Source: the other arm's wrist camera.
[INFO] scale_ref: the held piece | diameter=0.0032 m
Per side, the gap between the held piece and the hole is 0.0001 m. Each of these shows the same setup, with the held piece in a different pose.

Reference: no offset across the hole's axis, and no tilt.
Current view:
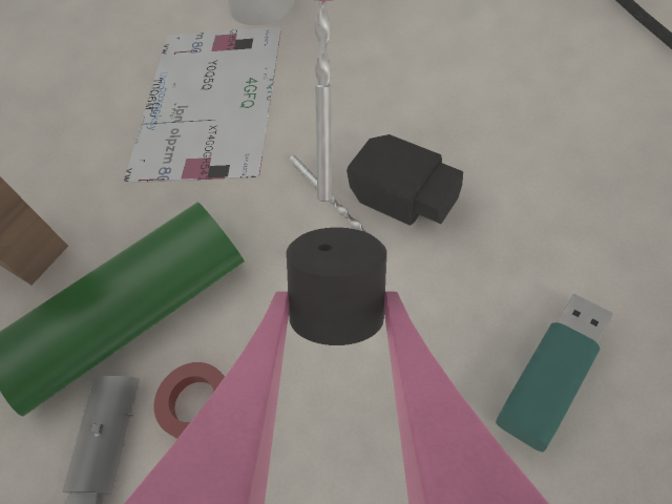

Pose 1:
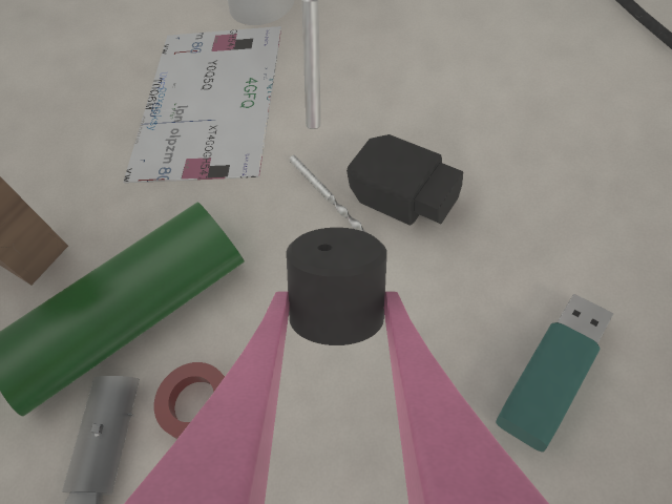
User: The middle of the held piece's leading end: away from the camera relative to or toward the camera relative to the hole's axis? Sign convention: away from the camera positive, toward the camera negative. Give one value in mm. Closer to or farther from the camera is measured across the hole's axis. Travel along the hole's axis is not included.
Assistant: 1.4

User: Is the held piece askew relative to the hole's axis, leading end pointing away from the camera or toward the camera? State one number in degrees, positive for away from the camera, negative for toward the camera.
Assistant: 4
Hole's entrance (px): [324, 247]
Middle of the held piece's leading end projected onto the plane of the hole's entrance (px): [315, 244]

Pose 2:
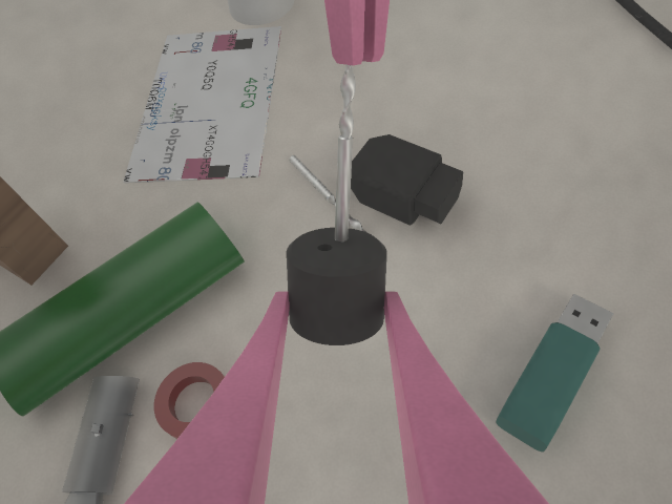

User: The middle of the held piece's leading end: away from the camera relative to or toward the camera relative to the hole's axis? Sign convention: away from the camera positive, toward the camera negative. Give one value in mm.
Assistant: 3.3

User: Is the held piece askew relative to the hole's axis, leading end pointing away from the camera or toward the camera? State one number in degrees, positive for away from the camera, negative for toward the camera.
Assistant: 1
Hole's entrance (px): [324, 247]
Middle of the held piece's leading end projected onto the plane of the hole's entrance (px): [341, 241]

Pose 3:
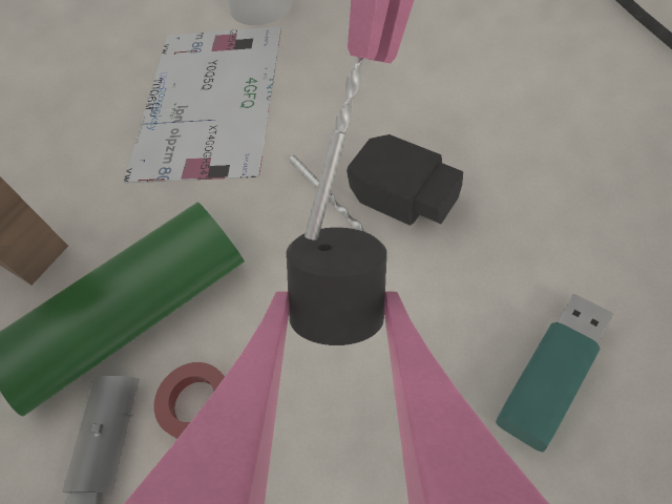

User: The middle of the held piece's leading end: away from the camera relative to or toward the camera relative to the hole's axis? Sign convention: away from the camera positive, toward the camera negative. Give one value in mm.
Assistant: -0.2

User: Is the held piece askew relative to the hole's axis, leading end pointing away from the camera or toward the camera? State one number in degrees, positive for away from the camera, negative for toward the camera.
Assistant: -11
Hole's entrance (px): [324, 247]
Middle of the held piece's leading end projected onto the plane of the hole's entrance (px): [310, 248]

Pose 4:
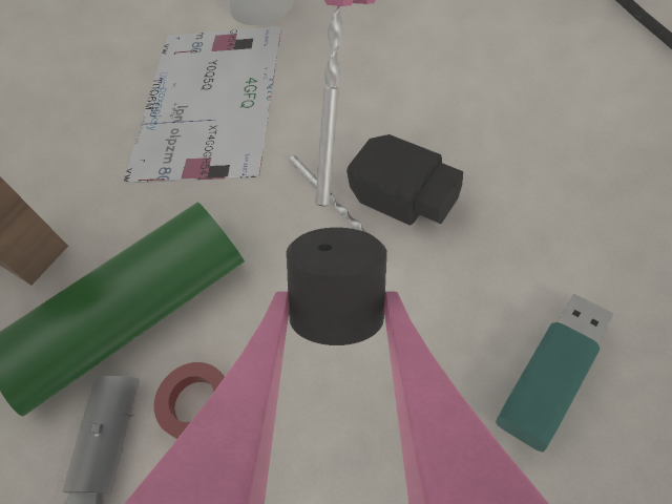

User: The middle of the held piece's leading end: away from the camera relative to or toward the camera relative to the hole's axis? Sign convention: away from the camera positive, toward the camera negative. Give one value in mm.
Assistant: -0.9

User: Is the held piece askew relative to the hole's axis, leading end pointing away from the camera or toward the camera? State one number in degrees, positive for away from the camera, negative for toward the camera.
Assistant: -10
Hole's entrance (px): [324, 247]
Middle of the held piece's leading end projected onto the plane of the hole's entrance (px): [322, 249]

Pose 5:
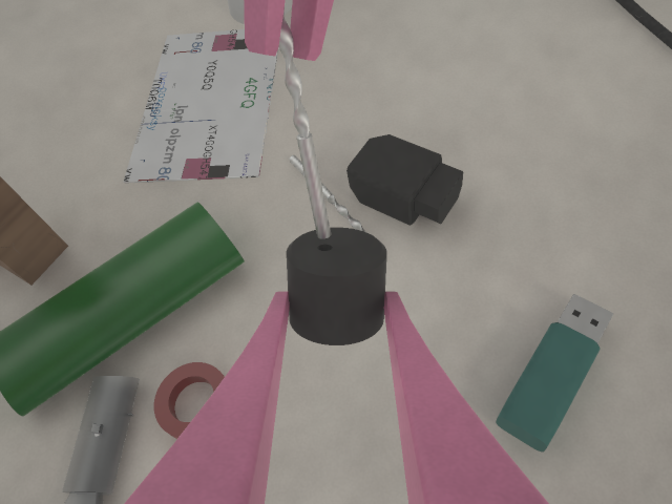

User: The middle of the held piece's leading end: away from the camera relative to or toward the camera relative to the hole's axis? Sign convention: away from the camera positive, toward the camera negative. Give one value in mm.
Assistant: -1.2

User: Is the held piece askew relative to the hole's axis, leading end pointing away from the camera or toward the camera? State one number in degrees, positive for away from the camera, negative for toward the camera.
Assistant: 8
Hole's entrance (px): [324, 247]
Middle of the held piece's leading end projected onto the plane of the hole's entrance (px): [324, 250]

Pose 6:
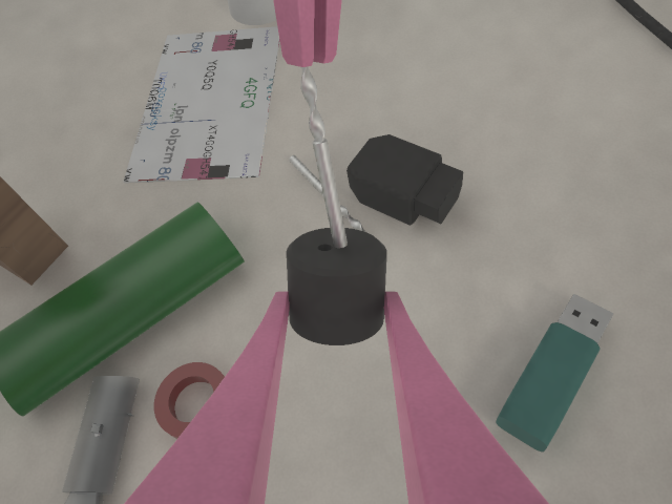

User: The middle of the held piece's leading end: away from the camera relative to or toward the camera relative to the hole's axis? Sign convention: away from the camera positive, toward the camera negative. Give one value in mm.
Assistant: -1.4

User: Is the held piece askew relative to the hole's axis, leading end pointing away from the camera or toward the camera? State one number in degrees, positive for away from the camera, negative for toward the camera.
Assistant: -1
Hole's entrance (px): [324, 247]
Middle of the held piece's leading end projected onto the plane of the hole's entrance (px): [341, 250]

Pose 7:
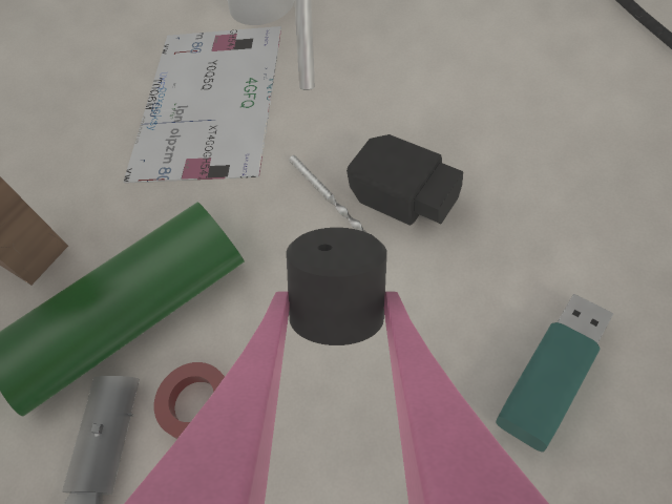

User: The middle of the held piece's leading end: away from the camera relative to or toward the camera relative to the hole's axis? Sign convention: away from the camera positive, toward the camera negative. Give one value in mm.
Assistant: 1.5

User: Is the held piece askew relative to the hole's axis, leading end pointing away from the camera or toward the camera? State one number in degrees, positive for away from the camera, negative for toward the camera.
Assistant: 4
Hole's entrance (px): [324, 247]
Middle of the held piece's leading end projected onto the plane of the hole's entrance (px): [310, 244]
